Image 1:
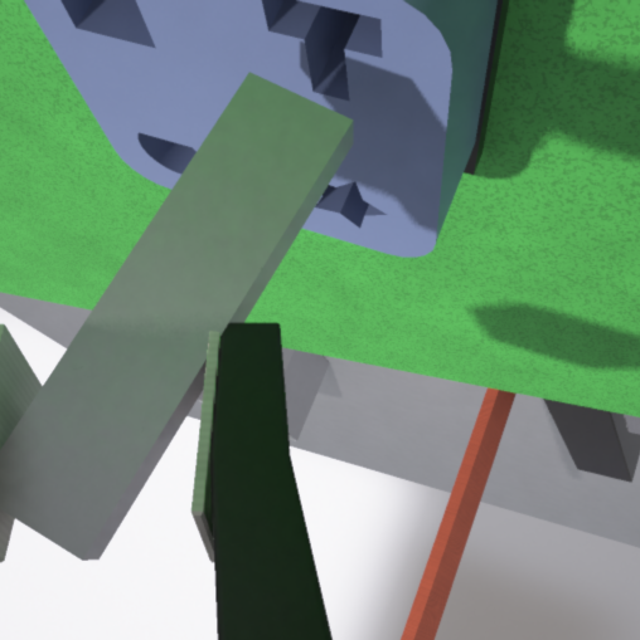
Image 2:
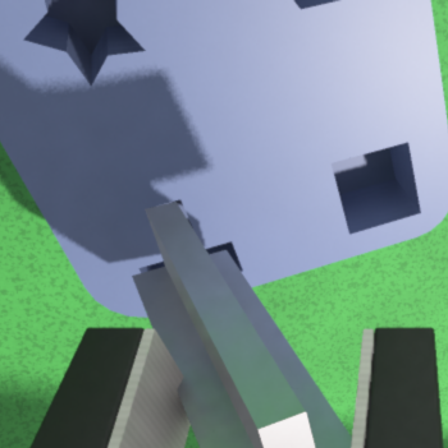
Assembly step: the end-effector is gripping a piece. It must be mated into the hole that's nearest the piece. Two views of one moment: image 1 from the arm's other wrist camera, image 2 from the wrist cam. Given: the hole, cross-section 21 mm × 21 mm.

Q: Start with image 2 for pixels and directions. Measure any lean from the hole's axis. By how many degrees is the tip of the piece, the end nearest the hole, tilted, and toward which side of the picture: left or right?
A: 7° to the left
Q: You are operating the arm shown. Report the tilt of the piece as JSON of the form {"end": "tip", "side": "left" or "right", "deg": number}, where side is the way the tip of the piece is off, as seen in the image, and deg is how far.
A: {"end": "tip", "side": "left", "deg": 7}
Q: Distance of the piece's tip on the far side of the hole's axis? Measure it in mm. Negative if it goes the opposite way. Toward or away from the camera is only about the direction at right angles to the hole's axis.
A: -5.4
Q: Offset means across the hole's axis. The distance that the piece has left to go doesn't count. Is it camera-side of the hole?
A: Yes.
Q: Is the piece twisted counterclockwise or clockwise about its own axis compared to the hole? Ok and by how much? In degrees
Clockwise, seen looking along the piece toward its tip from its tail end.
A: 5° clockwise
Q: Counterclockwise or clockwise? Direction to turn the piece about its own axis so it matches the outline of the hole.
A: counterclockwise
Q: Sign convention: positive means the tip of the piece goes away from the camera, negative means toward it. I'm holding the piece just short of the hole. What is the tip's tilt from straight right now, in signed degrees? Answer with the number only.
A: 5
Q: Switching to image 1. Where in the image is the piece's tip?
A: (305, 129)
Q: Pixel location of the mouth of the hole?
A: (325, 54)
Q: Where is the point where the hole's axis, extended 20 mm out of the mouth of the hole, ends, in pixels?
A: (281, 147)
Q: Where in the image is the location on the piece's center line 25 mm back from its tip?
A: (232, 245)
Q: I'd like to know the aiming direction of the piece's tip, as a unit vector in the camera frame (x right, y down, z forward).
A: [0.49, -0.85, 0.18]
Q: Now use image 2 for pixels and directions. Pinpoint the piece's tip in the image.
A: (175, 249)
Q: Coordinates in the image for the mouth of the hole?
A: (181, 245)
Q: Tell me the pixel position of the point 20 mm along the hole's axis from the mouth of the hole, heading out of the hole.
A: (190, 291)
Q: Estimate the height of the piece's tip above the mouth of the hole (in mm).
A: 11.8
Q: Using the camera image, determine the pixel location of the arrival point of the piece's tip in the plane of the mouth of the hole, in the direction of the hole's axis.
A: (171, 224)
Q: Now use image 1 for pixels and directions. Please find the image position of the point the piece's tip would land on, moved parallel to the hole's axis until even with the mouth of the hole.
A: (329, 77)
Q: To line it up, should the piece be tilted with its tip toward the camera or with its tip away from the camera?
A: Tilt it 6° with its tip away from the camera.
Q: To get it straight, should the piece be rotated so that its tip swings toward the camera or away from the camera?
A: Away from the camera
